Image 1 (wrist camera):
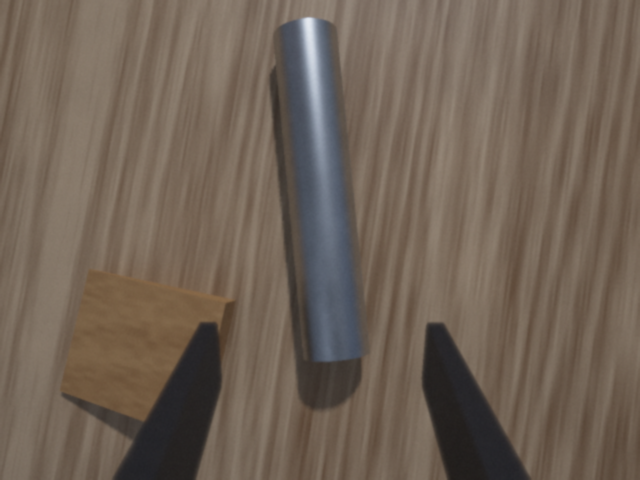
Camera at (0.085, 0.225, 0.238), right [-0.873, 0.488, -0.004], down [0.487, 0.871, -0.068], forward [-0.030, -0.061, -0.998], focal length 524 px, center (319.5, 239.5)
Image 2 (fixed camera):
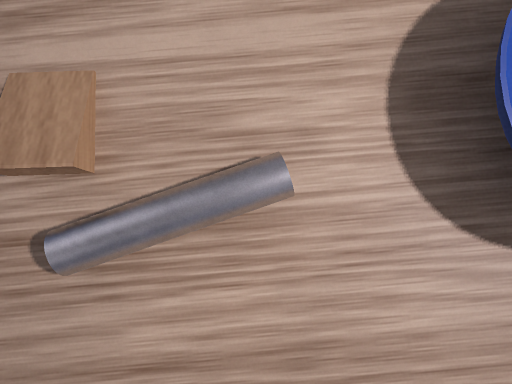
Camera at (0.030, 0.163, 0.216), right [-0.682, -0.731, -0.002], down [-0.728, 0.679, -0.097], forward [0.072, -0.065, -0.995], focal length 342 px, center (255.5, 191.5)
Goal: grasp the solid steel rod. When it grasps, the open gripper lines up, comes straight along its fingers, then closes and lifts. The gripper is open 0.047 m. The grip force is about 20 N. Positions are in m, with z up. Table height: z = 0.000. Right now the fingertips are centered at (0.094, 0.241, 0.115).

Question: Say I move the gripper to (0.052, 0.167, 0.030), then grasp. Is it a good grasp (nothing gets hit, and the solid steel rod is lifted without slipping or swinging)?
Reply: No.
